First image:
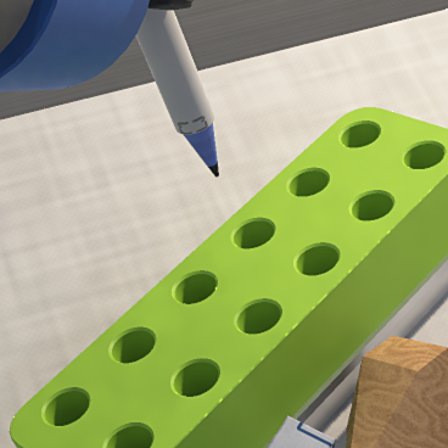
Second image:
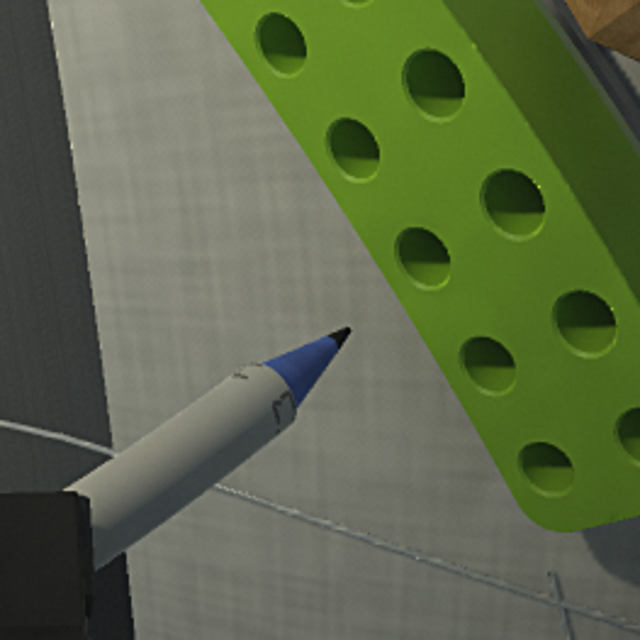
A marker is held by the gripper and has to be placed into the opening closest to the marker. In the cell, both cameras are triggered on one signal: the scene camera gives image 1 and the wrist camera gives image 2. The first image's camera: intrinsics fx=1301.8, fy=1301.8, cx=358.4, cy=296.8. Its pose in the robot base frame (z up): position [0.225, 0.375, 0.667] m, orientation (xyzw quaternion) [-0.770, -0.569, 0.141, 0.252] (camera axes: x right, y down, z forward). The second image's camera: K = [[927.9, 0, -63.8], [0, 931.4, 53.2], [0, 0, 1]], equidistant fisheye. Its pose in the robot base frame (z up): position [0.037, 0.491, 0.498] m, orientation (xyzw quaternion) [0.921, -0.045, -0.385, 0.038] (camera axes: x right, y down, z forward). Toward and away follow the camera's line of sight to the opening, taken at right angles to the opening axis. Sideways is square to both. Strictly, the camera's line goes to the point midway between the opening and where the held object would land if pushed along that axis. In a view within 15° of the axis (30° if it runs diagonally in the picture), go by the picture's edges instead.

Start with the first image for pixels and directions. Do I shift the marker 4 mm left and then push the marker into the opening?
Yes. It's already straight, so go ahead.
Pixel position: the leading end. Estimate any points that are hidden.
(217, 175)
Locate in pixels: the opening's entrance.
(258, 316)
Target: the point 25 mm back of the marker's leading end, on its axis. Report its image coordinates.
(190, 109)
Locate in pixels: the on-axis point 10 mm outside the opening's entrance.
(249, 294)
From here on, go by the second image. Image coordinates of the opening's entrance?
(512, 205)
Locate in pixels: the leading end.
(348, 329)
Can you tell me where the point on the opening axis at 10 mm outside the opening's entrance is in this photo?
(490, 226)
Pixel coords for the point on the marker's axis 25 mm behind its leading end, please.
(249, 409)
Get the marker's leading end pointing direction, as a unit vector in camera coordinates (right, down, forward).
[0.84, -0.33, 0.42]
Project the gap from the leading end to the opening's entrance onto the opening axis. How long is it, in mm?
58 mm
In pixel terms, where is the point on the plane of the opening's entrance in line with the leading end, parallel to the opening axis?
(508, 189)
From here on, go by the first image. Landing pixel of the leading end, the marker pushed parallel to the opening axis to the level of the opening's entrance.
(267, 311)
